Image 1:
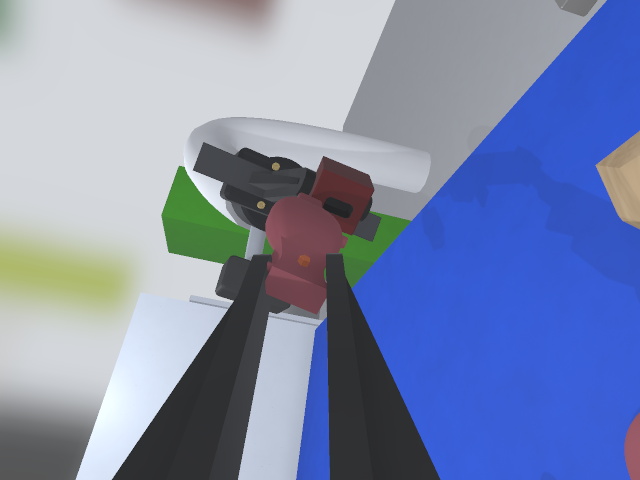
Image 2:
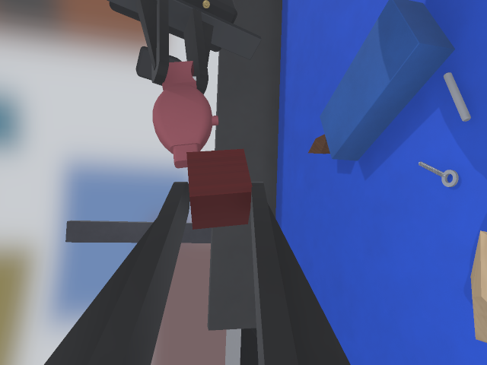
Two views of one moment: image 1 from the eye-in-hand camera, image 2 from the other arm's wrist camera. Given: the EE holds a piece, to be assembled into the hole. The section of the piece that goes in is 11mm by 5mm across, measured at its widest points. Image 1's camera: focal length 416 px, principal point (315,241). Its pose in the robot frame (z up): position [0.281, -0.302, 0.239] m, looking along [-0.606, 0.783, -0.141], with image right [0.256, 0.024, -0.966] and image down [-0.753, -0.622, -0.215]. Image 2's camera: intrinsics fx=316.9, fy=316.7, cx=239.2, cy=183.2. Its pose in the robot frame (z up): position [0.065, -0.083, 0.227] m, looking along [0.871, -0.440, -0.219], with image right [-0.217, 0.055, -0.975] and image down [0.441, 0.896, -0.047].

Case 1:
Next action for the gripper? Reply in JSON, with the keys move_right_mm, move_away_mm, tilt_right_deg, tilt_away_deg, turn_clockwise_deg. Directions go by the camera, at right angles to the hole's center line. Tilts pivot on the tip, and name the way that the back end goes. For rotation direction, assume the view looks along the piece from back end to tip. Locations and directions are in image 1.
{"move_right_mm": 12.5, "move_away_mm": 3.2, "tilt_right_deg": 2, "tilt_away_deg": -1, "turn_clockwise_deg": -3}
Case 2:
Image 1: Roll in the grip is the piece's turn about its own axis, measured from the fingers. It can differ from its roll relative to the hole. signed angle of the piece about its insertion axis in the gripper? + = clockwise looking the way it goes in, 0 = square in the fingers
+26.5°
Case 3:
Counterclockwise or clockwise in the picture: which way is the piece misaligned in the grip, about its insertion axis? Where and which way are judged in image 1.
clockwise
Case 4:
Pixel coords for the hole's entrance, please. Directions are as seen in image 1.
(338,207)
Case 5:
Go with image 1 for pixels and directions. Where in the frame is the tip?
(309,201)
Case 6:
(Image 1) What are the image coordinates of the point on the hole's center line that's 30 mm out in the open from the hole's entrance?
(341,236)
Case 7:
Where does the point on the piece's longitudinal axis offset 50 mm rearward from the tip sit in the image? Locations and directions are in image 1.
(300,256)
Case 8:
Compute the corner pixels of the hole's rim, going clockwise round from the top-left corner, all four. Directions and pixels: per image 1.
(327,195), (354,206), (348,219), (321,209)
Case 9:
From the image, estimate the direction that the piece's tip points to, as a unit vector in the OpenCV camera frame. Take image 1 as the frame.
[0.04, -0.44, 0.90]
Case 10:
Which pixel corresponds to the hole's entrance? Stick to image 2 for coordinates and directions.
(216,165)
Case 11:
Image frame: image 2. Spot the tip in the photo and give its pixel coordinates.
(187,163)
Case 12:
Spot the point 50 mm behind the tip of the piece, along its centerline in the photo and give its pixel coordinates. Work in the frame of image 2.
(180,91)
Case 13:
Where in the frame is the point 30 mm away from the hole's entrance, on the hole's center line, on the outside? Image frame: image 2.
(210,120)
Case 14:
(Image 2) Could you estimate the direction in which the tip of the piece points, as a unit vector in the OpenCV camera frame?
[0.17, 0.79, -0.59]
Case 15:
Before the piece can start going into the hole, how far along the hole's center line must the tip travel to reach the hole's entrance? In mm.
0.3 mm
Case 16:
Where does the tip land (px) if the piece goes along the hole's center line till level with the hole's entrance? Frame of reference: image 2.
(187,164)
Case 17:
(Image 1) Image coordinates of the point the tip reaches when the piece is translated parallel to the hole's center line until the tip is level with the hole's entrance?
(309,201)
